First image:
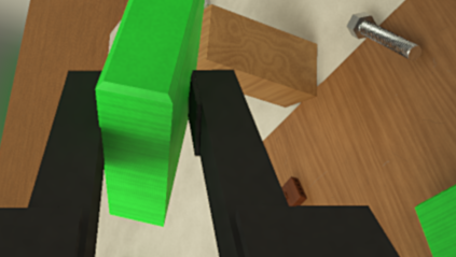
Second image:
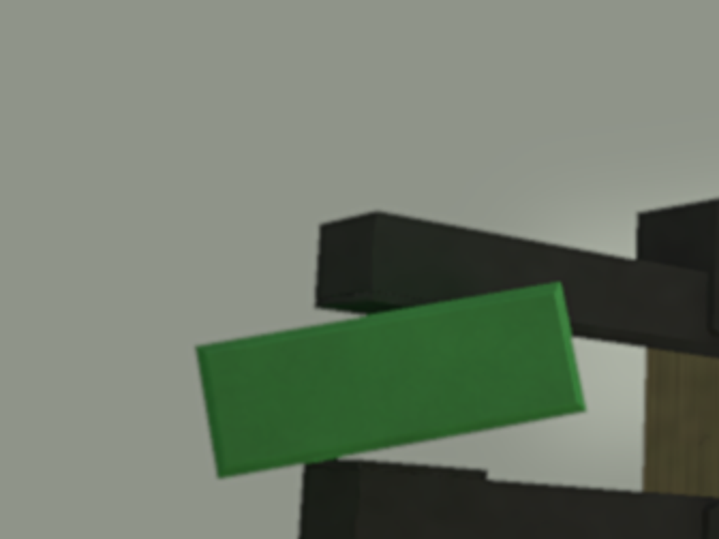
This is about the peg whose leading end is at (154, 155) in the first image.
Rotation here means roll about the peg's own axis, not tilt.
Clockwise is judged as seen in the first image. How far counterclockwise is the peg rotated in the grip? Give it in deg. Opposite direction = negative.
-14
